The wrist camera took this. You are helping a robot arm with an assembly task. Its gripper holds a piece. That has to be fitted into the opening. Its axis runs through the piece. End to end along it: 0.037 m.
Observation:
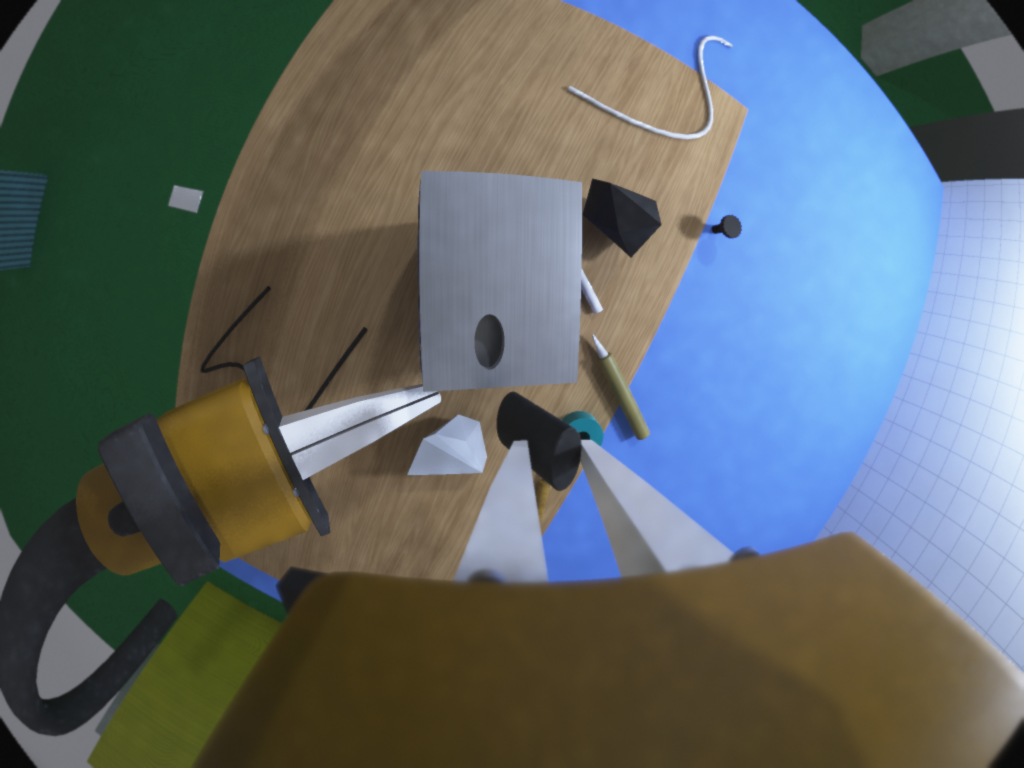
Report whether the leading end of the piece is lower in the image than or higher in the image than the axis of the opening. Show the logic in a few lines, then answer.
Tip at (510, 419), opening at (489, 342)
Gap along the axis ≈ 22.0 mm
Pushed straight in, it lands at (498, 402)
Its miss has a component of 61.2 px toward the bottom of the picture
Scale that way ≈ 2.21 px/mm
Offset = 61.2 / 2.21 = 27.7 mm
So: Lower
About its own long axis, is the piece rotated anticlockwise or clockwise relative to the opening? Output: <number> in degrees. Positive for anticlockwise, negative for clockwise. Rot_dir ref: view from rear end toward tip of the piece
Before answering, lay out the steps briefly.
Across its tip, its midline runs from (509, 444) to (511, 392)
Matched to the opening, that would run from (509, 444) to (511, 392)
So it's rolled about 0°
So: 0
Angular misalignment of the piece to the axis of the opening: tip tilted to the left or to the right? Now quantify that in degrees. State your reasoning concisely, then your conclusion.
Tip at (510, 419)
30 mm back along its center line: (554, 452)
If it were straight, that would be at (533, 450)
The difference has a component of 23.4 px to the right
At about 2.86 px/mm, that's 23.4 / 2.86 = 8.2 mm
Its rear end leans asin(8.2 / 30) = 16° that way, so its tip points to the left
So: Left, 16°
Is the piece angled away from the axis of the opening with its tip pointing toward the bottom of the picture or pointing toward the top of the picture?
Up
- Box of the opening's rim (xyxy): [474, 314, 504, 369]
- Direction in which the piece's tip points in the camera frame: [-0.51, -0.30, 0.81]
